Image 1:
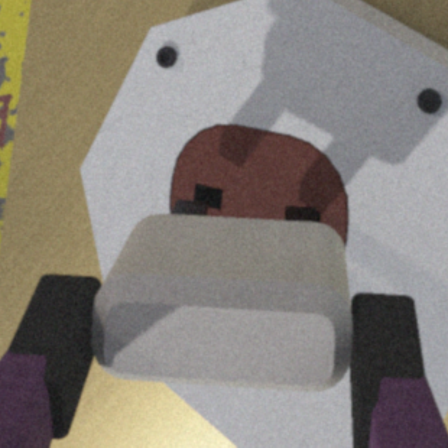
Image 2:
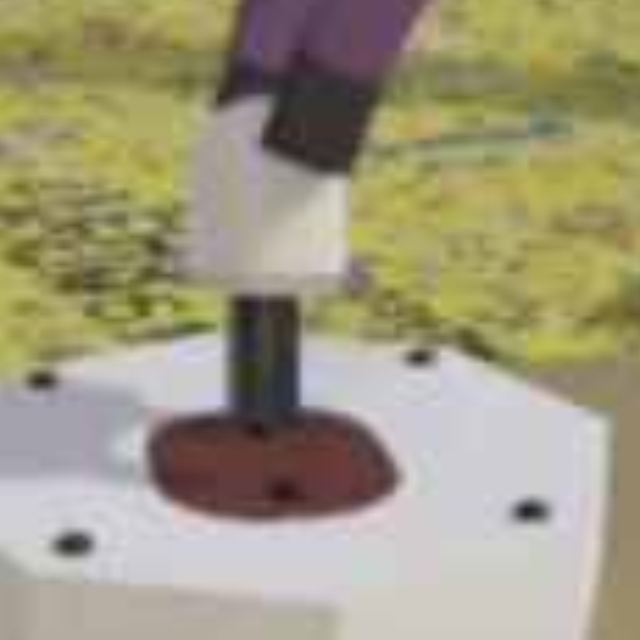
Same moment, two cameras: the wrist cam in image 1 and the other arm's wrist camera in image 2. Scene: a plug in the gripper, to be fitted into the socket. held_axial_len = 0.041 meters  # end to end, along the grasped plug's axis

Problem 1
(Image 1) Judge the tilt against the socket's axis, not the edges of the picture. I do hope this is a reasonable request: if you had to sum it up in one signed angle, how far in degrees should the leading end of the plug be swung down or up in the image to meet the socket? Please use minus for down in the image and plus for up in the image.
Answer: -5°
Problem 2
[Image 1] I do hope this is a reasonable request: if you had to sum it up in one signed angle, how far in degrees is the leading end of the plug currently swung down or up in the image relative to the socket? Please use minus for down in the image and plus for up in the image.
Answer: +5°
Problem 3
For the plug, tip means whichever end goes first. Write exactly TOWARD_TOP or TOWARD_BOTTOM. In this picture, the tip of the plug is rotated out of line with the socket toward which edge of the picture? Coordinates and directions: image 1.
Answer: TOWARD_TOP
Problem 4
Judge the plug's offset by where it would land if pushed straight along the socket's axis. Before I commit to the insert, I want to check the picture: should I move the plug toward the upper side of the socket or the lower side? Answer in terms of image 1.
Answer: Move it toward the lower side in the picture.
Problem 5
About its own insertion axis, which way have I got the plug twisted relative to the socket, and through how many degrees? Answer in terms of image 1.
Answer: Counterclockwise, through 3 degrees.
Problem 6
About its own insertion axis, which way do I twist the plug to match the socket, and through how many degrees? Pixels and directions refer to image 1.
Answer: Clockwise, through 3 degrees.
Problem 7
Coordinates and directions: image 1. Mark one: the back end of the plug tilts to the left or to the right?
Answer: right
